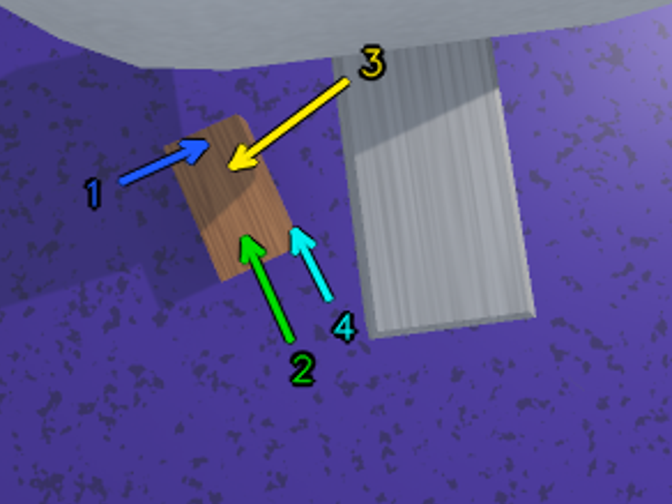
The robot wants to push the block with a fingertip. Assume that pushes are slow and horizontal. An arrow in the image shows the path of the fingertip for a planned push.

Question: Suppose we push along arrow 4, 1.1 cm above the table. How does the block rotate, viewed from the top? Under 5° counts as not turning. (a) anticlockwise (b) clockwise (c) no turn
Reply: a
